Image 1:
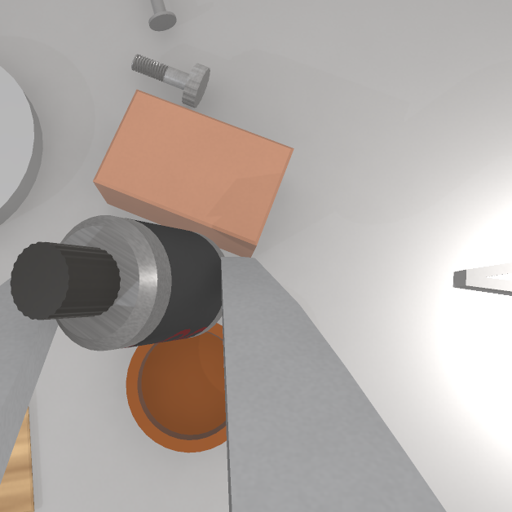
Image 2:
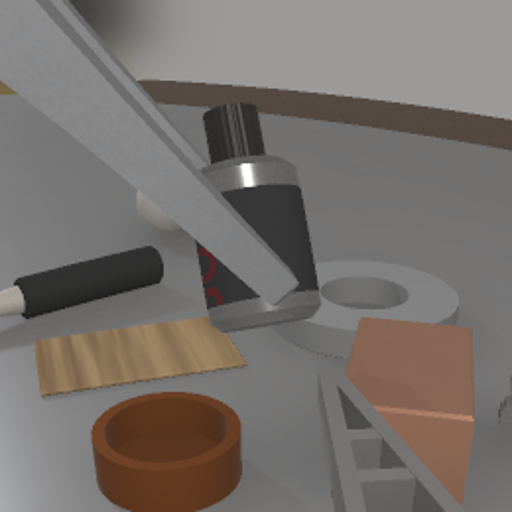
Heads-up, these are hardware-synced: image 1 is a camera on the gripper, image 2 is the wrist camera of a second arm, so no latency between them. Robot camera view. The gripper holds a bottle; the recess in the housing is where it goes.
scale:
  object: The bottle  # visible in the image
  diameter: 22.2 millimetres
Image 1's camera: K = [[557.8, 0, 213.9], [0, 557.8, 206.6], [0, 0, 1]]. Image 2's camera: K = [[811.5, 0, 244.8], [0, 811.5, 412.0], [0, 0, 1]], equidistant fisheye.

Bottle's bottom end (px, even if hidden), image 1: [187, 283]
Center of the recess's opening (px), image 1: [190, 383]
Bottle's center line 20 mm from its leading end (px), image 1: [133, 282]
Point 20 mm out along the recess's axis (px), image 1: [188, 388]
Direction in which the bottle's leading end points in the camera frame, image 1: [0.44, 0.13, 0.89]
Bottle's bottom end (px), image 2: [267, 324]
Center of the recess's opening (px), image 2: [165, 428]
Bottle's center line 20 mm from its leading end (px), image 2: [250, 225]
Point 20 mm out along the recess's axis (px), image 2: [159, 339]
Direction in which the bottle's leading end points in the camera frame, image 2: [0.17, 0.98, 0.07]
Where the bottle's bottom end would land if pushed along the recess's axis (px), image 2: [267, 418]
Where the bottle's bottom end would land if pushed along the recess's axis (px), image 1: [190, 294]
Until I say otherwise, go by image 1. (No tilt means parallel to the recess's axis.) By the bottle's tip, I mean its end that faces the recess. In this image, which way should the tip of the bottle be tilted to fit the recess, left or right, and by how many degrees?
Left, 27 degrees
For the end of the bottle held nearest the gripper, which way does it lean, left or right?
left
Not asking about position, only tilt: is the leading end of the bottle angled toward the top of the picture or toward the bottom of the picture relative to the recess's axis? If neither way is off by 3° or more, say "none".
Up
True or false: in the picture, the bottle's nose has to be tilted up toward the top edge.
False
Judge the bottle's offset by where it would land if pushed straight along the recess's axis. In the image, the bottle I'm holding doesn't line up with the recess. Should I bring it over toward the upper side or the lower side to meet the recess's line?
lower
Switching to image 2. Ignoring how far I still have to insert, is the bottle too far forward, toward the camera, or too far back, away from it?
It's too far back.
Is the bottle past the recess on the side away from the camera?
Yes
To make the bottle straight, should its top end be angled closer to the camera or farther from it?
It should be angled closer to the camera.
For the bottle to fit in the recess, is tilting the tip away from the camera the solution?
Yes
